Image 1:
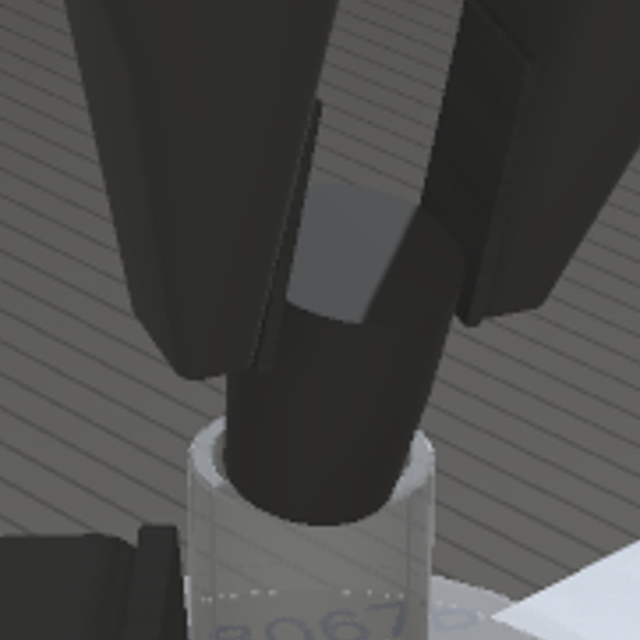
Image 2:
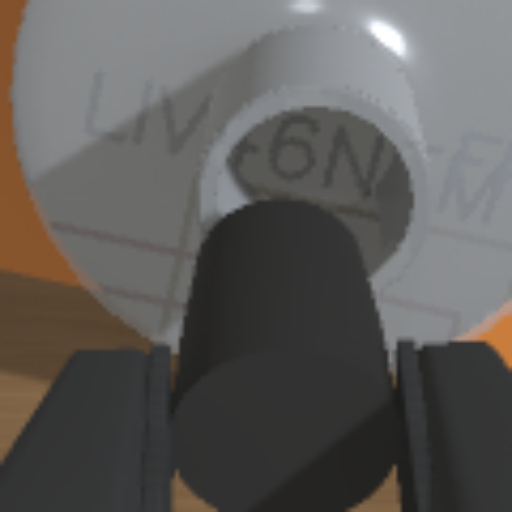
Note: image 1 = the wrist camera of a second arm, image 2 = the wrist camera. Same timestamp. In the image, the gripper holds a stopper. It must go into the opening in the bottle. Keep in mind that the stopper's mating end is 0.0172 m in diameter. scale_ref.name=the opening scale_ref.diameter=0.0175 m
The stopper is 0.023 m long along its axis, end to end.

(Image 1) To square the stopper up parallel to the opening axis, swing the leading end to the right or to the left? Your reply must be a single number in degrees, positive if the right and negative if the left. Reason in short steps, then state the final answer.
Leading end at (310, 466)
20 mm back along its center line: (348, 283)
If it were straight, that would be at (311, 253)
The difference has a component of 36.4 px to the right
At about 12.29 px/mm, that's 36.4 / 12.29 = 3.0 mm
Its rear end leans asin(3.0 / 20) = 9° that way, so its leading end points to the left
Answer: 9
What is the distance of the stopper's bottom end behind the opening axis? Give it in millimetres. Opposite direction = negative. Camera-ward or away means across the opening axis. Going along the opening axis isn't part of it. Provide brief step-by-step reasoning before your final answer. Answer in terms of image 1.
Image 1: leading end at (310, 466), opening at (311, 452)
Image 2: leading end at (279, 268), opening at (314, 202)
Let g be the gap along the axis, d the offset away from image 1's camera, and s the offset to the right in image 1
s ≈ -0.1 mm
In image 1 it looks -1.2 mm out along the axis: 0.88 g + 0.48 d = -1.2
In image 2 it looks 5.8 mm out along the axis: 0.31 g - 0.82 d + 0.48 s = 5.8
Solving: g = 2.1 mm, d = -6.3 mm
Answer: -6.3
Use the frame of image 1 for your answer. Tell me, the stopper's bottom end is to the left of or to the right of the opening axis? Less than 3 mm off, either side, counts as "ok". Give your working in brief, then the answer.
Leading end at (310, 466), opening at (311, 452)
Gap along the axis ≈ 2.1 mm
Pushed straight in, it lands at (310, 488)
Its miss has a component of 1.3 px to the left
Scale that way ≈ 11.68 px/mm
Offset = 1.3 / 11.68 = 0.1 mm
Answer: ok
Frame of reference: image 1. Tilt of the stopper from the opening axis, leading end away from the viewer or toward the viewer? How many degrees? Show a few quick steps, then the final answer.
If it were straight, the stopper would be seen about 61° from end-on
It's seen about 49° from end-on
Its rear end leans 61 - 49 = 12° toward the viewer, so its leading end points away from the viewer
Answer: away, 12°
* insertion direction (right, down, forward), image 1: [-0.07, 0.88, 0.47]
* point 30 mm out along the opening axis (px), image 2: (318, 331)
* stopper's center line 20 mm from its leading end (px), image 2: (284, 413)
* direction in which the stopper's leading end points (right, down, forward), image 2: [-0.05, -0.59, 0.80]
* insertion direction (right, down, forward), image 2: [-0.02, -0.37, 0.93]
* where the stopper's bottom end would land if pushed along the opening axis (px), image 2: (279, 260)
